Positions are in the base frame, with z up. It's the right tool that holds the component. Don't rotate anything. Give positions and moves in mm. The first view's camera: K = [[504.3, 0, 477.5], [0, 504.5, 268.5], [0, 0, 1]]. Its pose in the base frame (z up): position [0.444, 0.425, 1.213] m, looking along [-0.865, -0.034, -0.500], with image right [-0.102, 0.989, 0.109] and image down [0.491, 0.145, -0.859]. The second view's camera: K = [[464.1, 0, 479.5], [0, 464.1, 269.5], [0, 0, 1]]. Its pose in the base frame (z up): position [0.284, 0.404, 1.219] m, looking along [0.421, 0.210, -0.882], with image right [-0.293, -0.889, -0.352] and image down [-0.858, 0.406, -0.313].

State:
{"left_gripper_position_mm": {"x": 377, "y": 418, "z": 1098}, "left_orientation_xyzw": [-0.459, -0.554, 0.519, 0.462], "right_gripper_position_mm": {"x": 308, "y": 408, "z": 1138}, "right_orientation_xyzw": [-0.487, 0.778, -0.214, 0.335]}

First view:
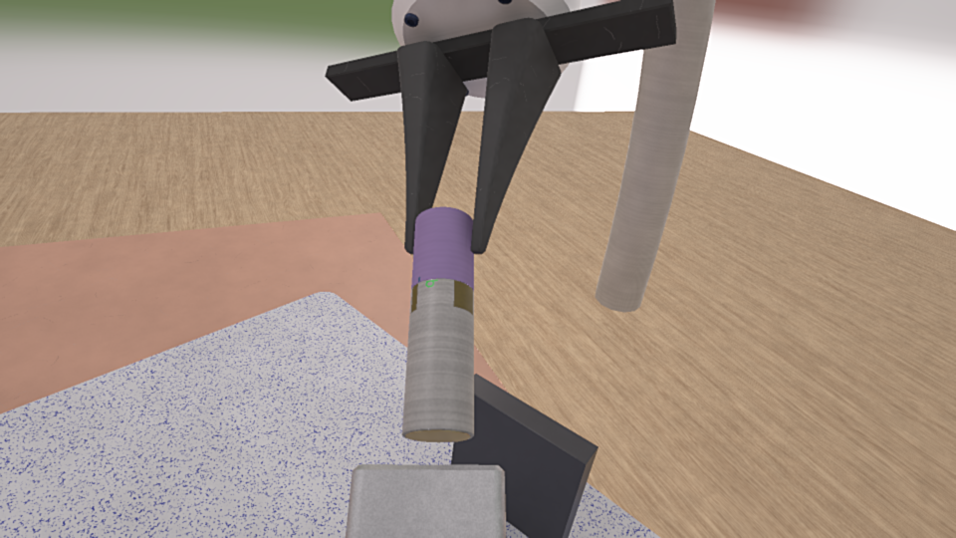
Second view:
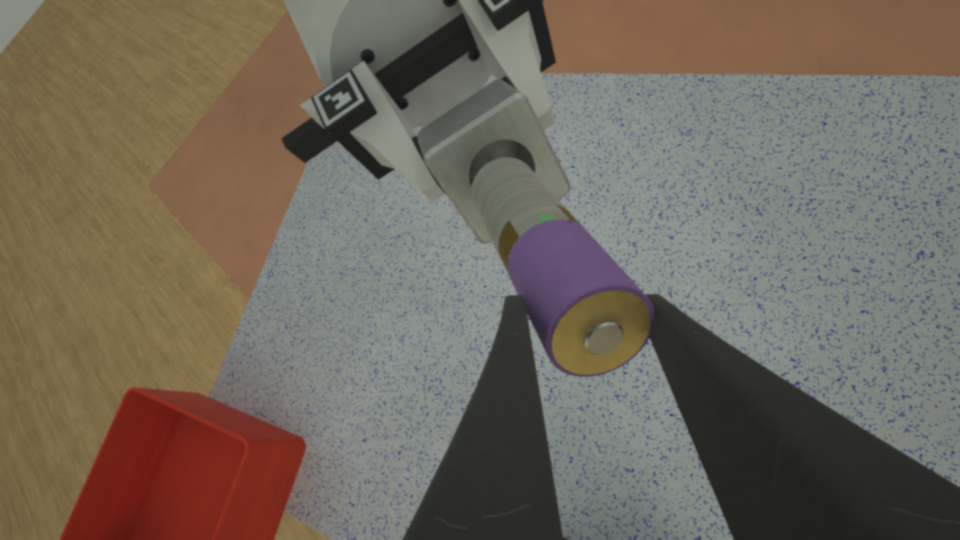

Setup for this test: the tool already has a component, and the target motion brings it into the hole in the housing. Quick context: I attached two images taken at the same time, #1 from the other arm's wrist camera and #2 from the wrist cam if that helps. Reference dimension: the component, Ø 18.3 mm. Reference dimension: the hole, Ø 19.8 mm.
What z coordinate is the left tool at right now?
1098 mm
